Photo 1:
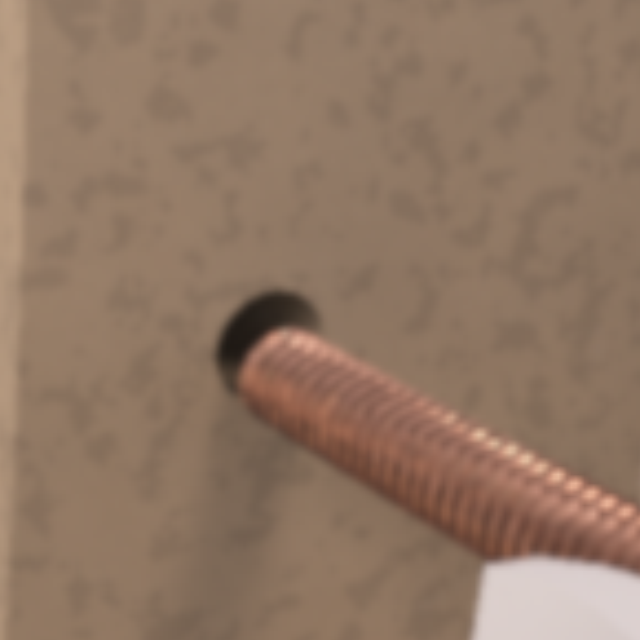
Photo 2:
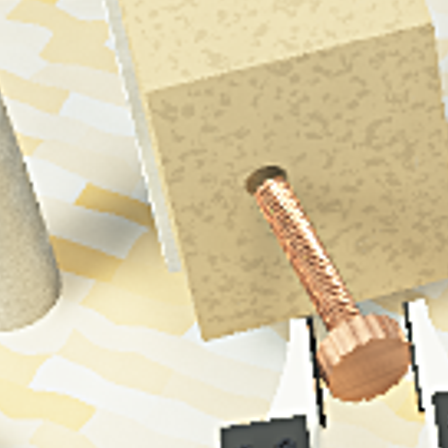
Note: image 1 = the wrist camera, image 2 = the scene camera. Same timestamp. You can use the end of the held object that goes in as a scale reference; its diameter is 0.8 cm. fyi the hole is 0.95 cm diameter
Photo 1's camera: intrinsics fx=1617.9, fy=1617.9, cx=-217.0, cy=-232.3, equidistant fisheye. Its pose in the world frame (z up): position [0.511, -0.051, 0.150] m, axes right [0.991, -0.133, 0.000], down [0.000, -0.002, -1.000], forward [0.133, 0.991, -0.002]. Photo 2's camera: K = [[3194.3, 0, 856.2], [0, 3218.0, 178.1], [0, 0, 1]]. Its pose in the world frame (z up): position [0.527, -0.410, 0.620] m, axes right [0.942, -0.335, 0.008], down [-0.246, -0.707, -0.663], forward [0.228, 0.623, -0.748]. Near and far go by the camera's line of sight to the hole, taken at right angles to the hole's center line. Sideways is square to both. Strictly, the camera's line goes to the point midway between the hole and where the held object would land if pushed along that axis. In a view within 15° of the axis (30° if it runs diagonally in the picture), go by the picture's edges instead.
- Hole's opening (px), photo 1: (270, 346)
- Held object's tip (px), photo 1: (279, 374)
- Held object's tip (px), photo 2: (271, 190)
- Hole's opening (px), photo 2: (266, 181)
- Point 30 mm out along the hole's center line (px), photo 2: (298, 283)
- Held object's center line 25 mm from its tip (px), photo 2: (315, 270)
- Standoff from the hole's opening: 1 mm
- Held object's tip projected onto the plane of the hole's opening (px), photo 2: (270, 187)
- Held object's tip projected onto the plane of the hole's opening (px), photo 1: (274, 370)
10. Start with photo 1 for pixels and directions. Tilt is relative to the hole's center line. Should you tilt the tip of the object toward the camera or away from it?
away
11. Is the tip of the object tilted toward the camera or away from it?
toward
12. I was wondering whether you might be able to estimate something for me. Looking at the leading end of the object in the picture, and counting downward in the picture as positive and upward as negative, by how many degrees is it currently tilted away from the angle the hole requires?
+6°
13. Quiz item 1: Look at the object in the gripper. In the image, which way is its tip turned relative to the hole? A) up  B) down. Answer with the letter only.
B
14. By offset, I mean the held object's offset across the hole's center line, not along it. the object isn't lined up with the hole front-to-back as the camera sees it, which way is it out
back, away from the camera
